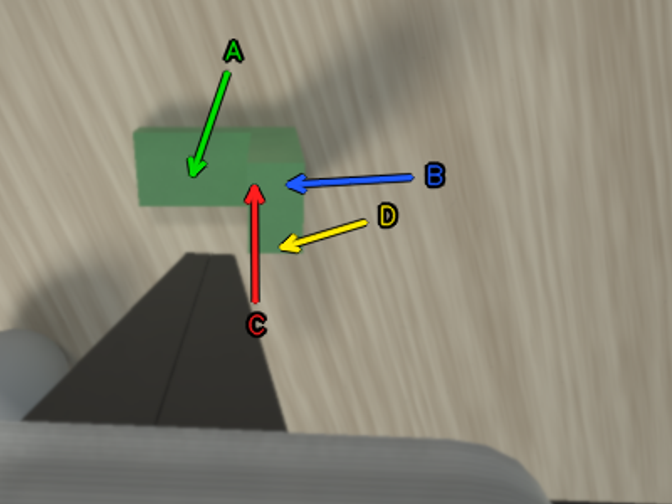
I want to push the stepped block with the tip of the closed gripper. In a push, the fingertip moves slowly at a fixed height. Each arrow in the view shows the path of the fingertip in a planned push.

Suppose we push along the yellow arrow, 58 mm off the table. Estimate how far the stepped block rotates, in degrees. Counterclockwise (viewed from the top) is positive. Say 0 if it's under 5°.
-14
